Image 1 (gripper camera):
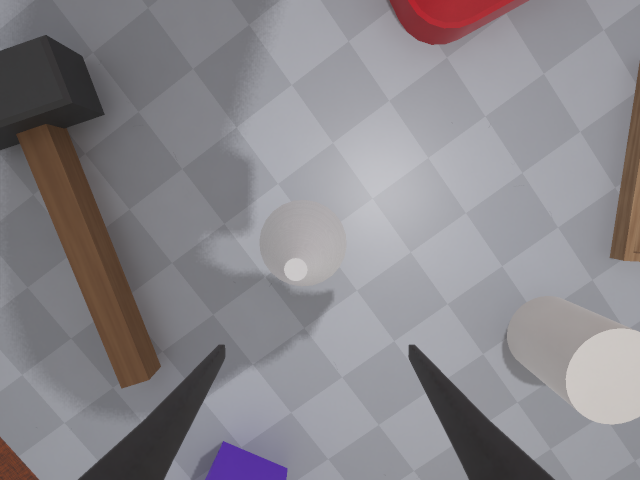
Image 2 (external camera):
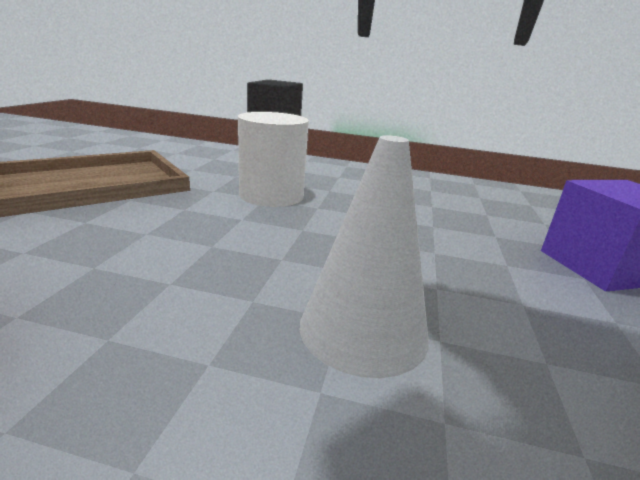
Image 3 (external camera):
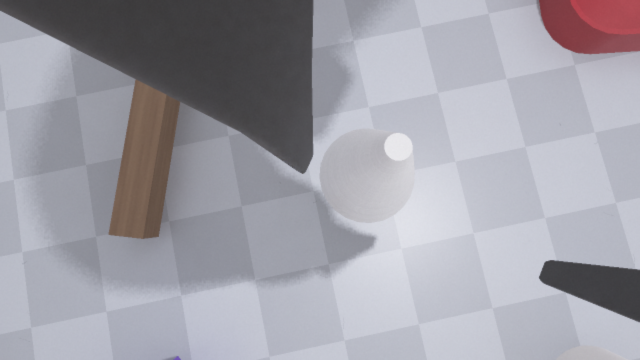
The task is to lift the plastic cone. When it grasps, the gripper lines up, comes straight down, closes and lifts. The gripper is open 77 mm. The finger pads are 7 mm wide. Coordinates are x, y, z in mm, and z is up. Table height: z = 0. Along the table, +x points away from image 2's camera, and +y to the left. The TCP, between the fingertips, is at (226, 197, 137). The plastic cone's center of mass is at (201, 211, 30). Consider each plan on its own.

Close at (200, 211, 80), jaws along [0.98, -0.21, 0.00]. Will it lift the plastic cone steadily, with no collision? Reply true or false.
true

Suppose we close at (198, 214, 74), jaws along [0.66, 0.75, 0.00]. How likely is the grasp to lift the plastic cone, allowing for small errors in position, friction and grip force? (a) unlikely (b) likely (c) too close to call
b

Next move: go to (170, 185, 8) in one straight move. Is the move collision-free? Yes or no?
No

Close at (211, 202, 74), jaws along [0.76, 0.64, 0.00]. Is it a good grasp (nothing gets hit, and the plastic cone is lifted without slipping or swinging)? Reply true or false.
false

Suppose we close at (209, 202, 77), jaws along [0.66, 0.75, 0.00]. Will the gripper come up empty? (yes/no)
yes

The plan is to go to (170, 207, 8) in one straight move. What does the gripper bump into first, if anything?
The plastic cone

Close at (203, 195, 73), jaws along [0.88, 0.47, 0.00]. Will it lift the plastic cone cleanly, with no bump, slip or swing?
No

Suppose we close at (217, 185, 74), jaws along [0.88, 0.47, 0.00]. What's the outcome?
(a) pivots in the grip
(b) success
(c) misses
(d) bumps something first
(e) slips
c

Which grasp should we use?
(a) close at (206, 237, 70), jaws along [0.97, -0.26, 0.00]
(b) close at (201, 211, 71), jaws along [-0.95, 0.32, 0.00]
(b)

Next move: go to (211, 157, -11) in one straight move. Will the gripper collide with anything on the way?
Yes.

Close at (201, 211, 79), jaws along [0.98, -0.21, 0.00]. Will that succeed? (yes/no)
yes

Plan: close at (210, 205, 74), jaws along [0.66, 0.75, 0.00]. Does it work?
No.

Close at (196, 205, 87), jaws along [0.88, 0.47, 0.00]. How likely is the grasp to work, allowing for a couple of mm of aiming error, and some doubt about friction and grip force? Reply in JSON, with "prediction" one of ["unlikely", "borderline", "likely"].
{"prediction": "borderline"}
